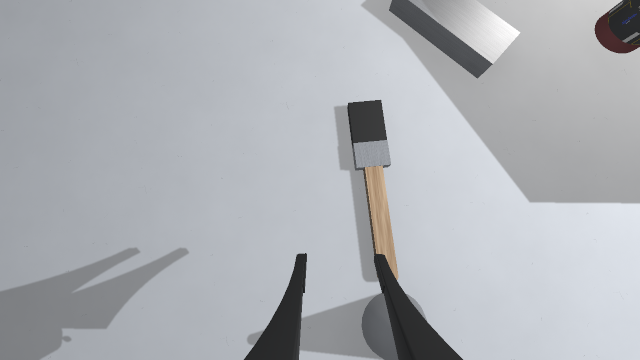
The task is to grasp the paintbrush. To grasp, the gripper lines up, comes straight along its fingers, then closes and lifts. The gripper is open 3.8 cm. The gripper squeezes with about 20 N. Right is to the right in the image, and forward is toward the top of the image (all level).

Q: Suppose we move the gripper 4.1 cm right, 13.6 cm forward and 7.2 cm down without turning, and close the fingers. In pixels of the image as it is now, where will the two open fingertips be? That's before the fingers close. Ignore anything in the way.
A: [356, 94] and [398, 94]

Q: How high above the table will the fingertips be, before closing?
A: 5.1 cm

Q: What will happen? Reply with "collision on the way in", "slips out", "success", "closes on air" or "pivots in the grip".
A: closes on air

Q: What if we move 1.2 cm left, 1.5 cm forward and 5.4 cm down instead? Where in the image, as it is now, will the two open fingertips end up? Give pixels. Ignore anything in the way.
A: [294, 229] and [344, 229]

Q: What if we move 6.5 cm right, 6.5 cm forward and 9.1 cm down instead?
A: [380, 174] and [421, 175]

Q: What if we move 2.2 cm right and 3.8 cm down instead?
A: [340, 251] and [394, 251]

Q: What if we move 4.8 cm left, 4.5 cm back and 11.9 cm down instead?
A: [261, 293] and [300, 293]

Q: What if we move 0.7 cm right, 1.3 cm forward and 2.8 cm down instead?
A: [318, 233] and [374, 233]

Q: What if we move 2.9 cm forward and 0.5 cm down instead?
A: [307, 206] and [370, 206]

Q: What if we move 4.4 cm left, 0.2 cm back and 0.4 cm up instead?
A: [227, 261] and [296, 261]

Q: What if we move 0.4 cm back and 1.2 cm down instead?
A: [307, 262] and [370, 262]
